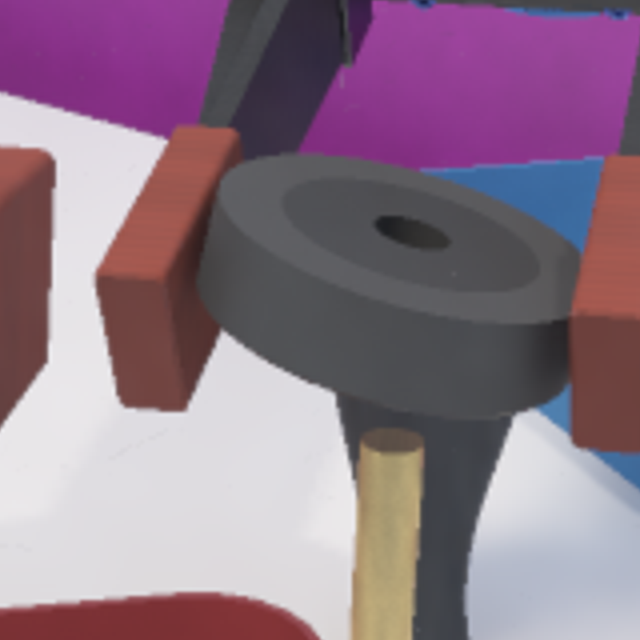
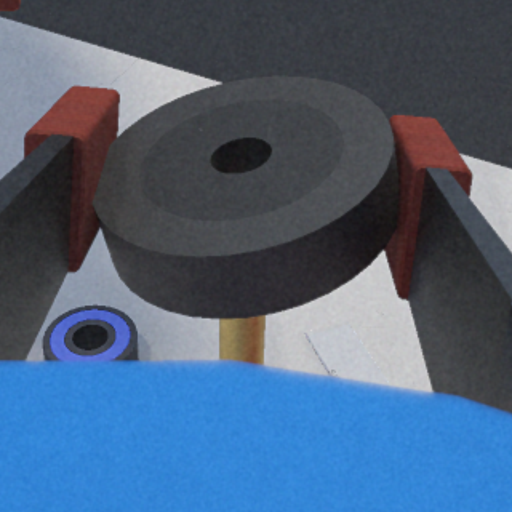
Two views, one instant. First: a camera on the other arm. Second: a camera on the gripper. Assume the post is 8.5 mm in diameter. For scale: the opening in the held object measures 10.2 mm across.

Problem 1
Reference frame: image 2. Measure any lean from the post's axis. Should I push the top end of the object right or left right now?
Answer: Right
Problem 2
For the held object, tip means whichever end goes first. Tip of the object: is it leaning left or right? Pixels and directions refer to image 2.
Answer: Right.
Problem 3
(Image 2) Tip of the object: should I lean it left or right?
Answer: Left.
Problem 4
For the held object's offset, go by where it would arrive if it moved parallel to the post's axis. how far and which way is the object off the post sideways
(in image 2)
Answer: 2 mm right
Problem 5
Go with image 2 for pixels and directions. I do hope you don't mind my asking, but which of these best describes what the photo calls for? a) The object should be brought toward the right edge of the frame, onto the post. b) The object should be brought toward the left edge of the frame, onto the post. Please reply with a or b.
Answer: b
